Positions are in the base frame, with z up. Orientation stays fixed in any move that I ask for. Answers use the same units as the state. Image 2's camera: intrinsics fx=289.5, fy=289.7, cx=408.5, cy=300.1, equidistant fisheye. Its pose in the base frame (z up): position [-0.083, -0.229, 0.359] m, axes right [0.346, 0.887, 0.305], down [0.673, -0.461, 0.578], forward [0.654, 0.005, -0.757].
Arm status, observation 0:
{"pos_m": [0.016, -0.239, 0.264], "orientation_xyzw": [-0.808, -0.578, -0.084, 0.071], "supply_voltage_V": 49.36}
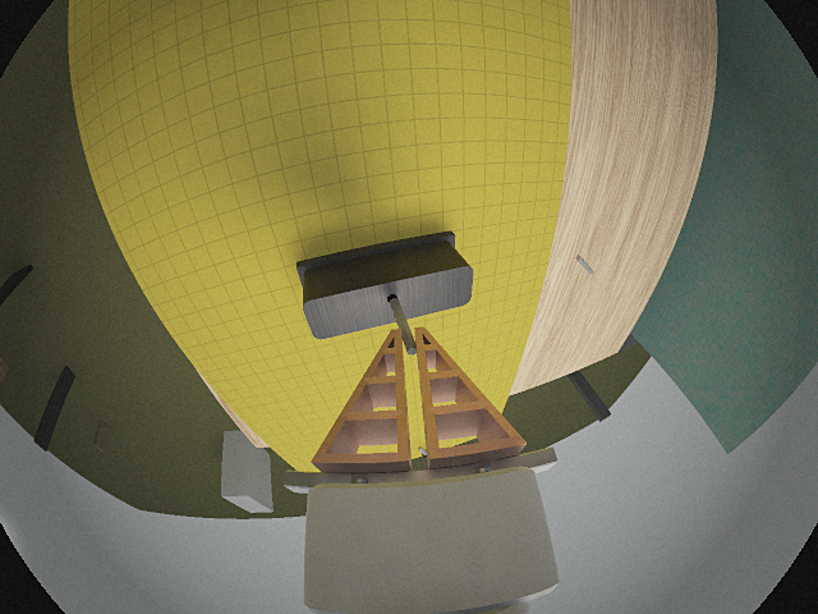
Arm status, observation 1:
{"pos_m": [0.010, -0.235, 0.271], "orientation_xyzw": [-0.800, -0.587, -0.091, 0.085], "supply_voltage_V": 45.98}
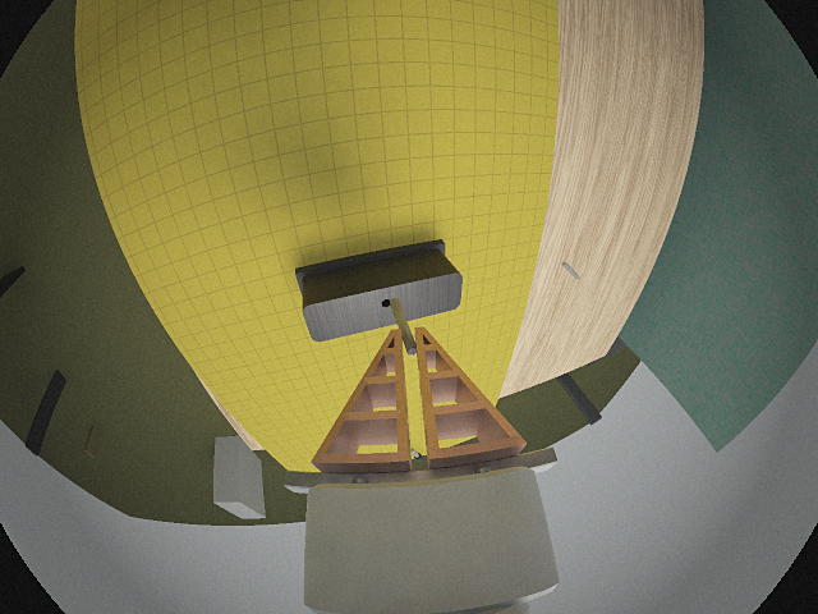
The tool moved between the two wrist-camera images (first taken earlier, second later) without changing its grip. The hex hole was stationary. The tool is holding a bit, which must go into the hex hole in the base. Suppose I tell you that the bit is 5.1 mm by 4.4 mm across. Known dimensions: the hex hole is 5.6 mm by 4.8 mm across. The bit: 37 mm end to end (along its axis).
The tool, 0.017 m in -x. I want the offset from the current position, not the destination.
[-0.017, 0.000, 0.000]
